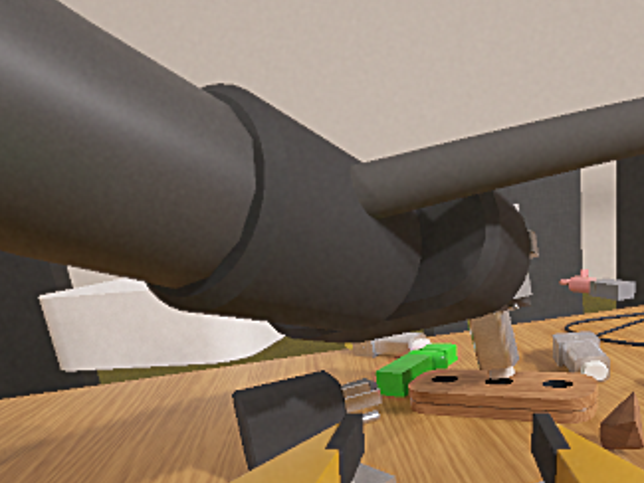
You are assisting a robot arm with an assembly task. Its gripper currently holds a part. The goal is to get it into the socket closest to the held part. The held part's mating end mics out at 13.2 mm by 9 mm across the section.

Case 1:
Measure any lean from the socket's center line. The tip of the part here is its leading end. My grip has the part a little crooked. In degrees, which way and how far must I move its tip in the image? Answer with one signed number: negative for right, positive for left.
10°

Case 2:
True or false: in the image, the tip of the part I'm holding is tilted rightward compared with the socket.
True

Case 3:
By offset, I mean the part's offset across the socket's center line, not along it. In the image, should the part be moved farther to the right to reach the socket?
No

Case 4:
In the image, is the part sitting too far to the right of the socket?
Yes

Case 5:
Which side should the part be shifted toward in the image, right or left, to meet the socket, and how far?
Left, 1.8 mm
